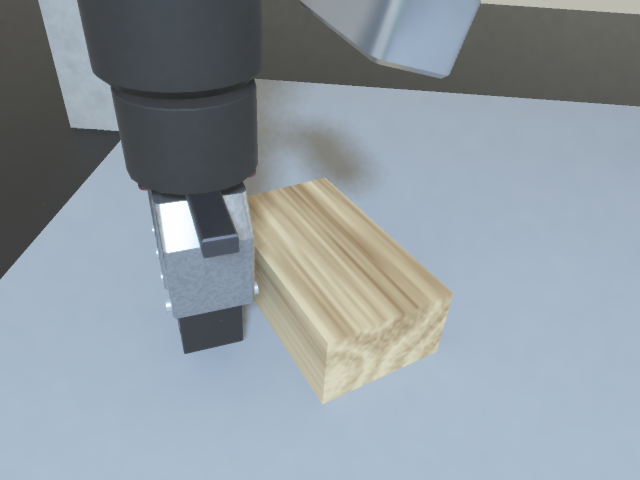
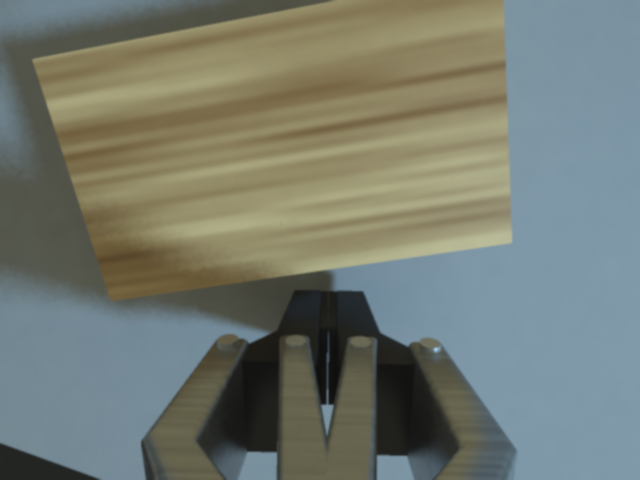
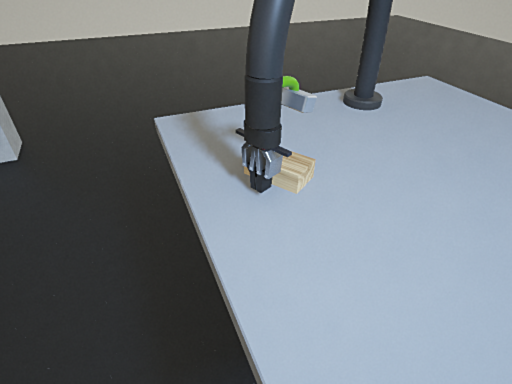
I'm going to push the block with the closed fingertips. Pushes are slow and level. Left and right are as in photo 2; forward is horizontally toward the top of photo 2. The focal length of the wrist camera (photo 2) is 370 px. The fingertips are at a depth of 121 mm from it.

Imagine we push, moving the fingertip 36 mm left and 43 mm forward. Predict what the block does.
It slides, and turns clockwise by about 30° (seen from above).
